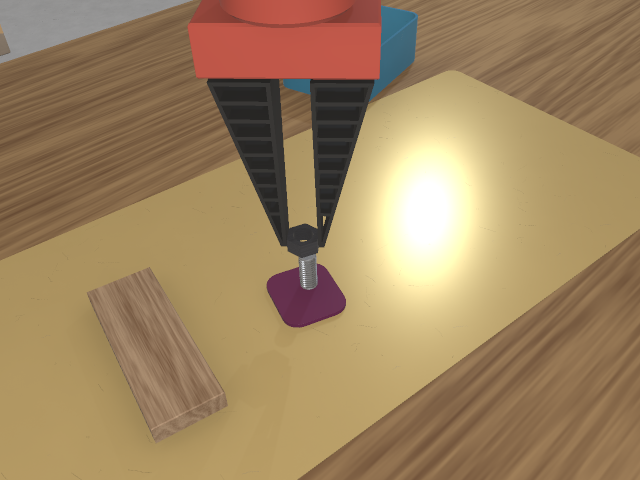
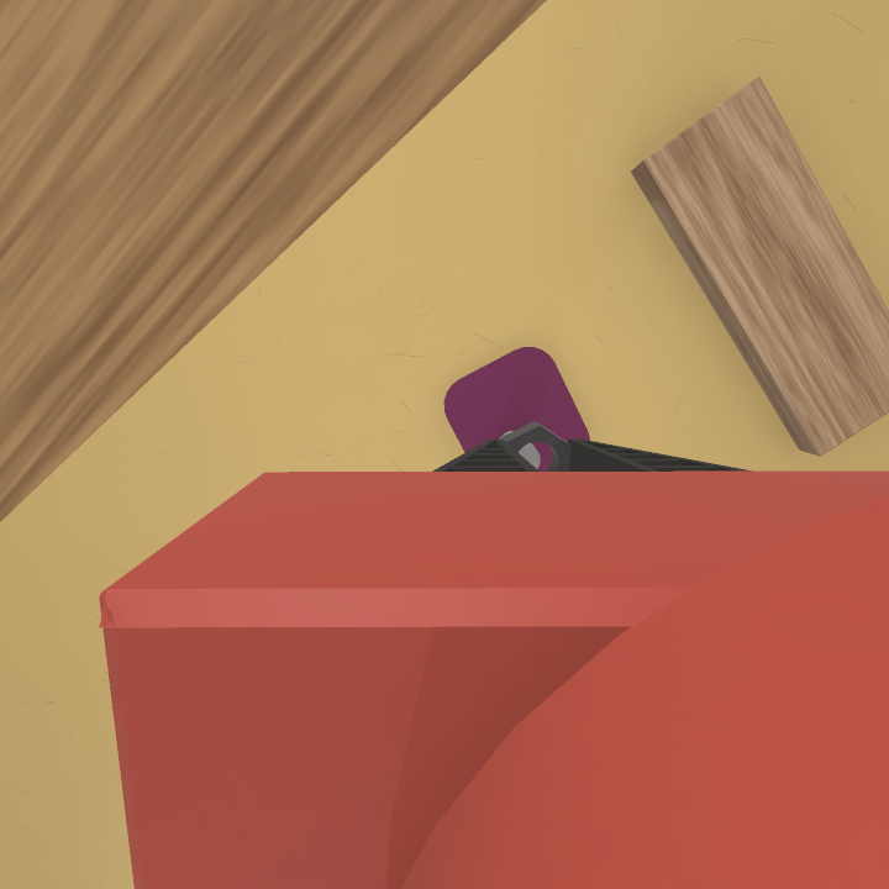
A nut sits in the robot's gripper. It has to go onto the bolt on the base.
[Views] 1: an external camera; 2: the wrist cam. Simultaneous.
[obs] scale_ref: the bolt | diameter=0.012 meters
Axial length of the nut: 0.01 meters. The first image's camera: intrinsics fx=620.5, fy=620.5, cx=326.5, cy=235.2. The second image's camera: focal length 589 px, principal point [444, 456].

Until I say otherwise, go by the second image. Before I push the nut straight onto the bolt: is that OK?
Not yet. Move the nut 1 mm left and 3 mm down in the image. Then slide it straight on.
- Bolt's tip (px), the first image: [307, 254]
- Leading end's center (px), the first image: [303, 246]
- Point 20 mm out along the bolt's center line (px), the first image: [305, 230]
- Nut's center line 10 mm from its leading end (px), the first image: [303, 234]
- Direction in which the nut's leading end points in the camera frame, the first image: [0.02, 0.75, 0.66]
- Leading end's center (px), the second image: [531, 456]
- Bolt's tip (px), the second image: [522, 460]
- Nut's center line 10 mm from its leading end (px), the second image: [536, 462]
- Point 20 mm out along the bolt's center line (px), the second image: [531, 474]
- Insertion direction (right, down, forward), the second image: [0.00, -0.19, 0.98]
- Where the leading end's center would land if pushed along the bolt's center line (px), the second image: [527, 450]
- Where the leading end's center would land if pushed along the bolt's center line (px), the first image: [304, 257]
